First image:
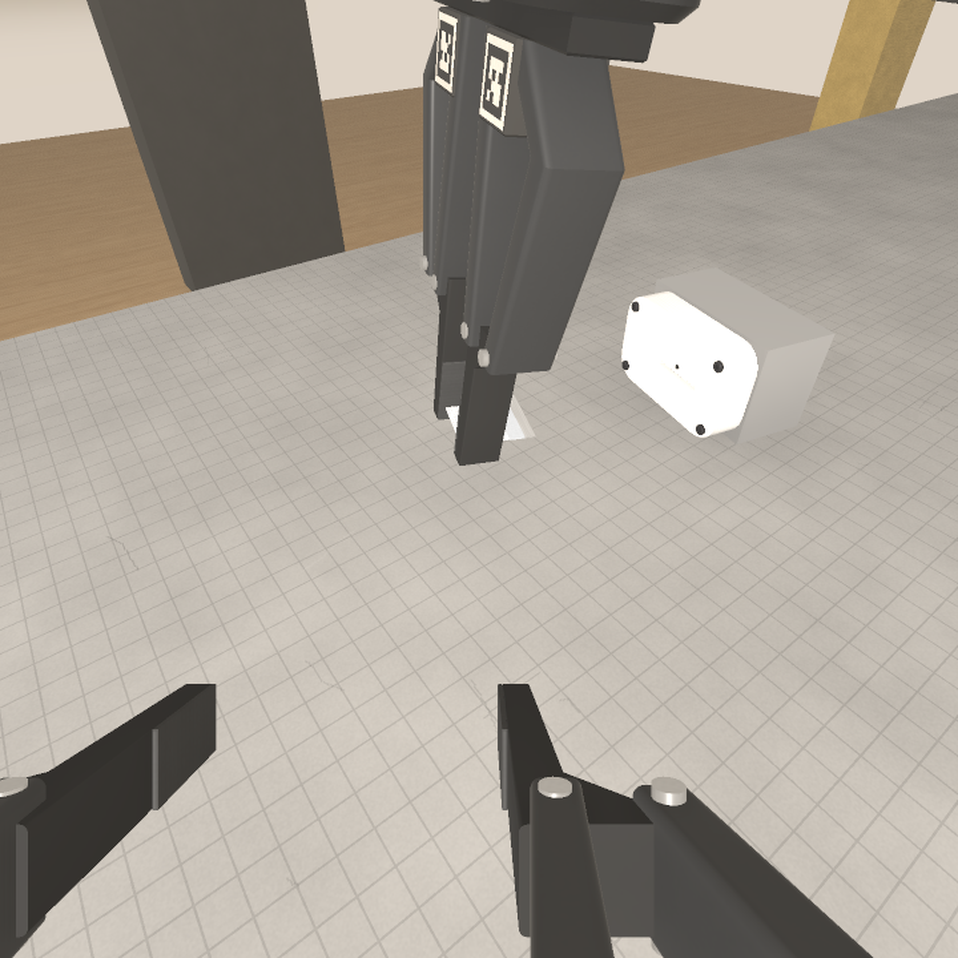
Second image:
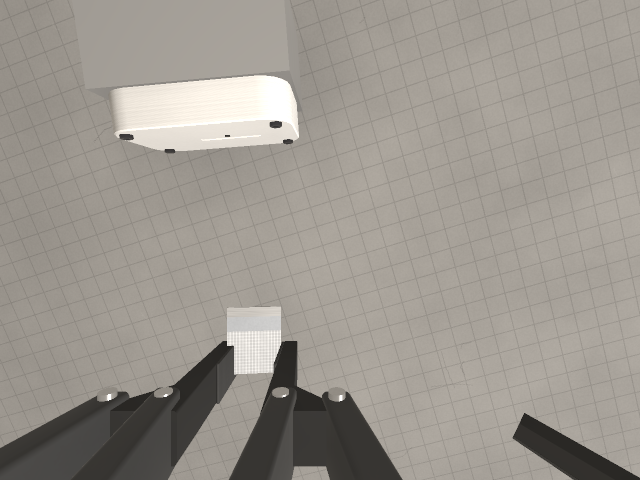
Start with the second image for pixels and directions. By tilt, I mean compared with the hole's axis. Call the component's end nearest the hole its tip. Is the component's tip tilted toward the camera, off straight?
No.

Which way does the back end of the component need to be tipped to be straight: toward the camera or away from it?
The back end needs to be tipped away from the camera.

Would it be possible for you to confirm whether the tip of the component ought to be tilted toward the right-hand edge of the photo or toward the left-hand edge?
It ought to be tilted toward the left-hand edge.

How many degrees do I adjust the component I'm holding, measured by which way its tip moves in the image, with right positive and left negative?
-5°

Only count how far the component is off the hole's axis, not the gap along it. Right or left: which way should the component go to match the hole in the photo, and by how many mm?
Left, 2.6 mm

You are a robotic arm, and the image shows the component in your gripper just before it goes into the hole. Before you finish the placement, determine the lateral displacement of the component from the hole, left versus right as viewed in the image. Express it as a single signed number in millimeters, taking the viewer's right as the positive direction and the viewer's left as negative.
+2.6 mm

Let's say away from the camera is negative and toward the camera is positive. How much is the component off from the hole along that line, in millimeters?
+3.2 mm
